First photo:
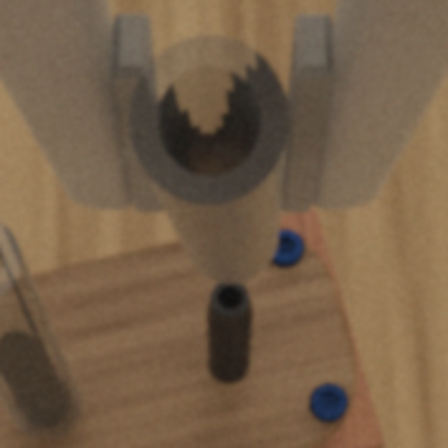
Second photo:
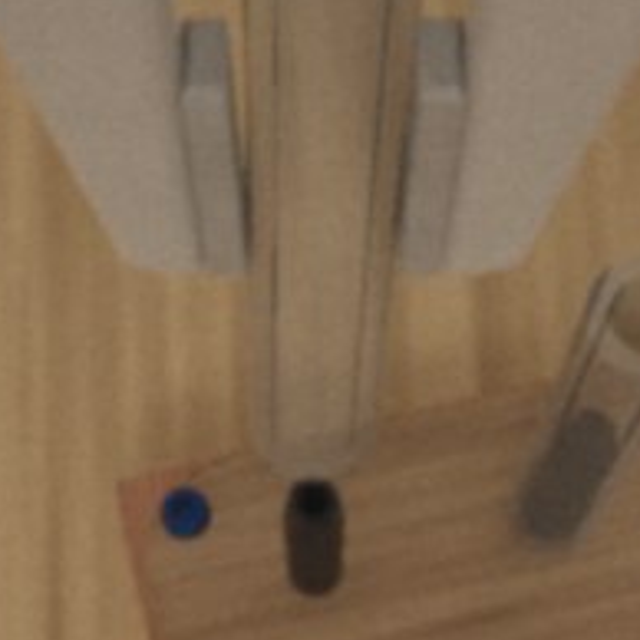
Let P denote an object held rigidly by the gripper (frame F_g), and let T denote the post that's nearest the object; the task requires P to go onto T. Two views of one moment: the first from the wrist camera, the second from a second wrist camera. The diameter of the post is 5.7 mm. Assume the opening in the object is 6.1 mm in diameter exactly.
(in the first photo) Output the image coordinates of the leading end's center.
(231, 235)

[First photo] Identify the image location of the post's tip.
(230, 297)

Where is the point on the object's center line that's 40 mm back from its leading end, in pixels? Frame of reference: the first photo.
(209, 123)

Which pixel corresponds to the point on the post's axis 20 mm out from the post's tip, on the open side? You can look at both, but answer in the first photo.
(231, 203)

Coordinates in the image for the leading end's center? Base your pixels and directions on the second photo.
(312, 434)

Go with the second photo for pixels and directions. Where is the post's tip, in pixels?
(313, 500)

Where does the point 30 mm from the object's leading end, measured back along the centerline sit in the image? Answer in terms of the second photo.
(330, 50)

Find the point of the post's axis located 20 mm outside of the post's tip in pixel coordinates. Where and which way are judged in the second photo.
(311, 399)

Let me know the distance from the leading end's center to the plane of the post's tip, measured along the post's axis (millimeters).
14.0 mm

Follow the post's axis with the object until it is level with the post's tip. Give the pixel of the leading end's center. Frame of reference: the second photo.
(313, 500)

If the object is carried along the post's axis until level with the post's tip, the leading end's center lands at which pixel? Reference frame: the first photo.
(230, 297)

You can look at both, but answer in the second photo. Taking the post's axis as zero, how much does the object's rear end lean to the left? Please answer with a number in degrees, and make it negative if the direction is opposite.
-3

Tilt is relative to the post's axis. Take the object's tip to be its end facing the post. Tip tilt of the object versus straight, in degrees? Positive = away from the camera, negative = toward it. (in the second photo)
-19°

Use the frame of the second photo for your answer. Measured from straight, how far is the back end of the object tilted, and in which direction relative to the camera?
19°, away from the camera

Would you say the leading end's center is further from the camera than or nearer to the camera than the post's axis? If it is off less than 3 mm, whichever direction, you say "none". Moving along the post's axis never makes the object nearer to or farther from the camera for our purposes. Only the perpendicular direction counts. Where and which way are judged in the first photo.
none

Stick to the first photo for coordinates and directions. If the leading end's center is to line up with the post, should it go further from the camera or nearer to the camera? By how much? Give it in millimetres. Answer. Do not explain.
0.0 mm

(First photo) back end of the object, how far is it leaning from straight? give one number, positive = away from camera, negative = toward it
-19°

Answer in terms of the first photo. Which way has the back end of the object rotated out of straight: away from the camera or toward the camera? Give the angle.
Toward the camera, 19°
